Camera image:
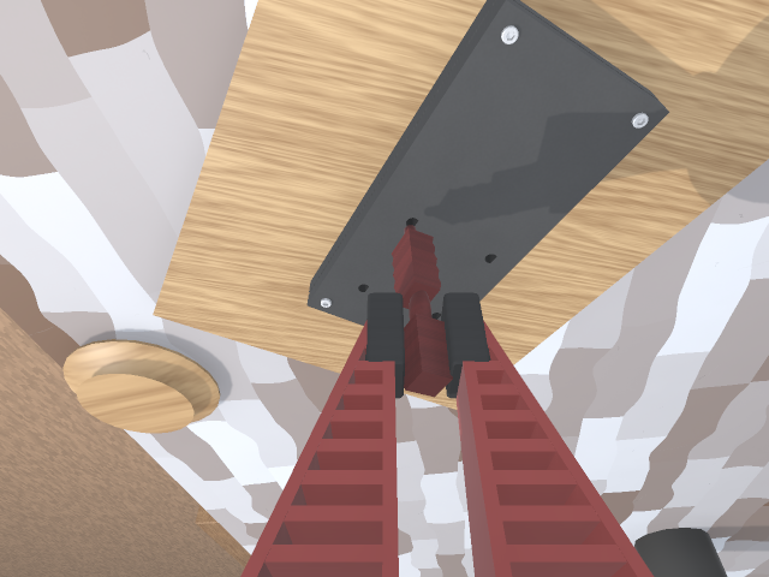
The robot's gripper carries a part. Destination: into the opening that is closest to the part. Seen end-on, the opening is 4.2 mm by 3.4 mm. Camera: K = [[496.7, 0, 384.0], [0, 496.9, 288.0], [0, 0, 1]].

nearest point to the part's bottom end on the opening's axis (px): x=413, y=237
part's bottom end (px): x=410, y=229

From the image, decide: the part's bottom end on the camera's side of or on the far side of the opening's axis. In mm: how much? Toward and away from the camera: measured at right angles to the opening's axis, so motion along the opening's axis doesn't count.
3.0 mm to the camera's side

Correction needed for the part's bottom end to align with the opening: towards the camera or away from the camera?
away
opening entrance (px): x=412, y=223
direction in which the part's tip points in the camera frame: [-0.04, -0.72, 0.69]
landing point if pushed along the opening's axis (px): x=409, y=215
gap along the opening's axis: 7.2 mm
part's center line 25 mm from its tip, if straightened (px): x=413, y=286
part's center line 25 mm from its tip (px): x=417, y=287

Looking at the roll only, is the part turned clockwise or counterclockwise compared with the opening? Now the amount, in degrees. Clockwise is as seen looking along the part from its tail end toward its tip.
Unclear from this view: somewhere between 6.0° clockwise and 24.0° counterclockwise. I'd look again from closer, or from another side.

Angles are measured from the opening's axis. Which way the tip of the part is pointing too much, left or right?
It points too much to the left.
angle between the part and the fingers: 2.4°
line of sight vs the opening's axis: 37.7°
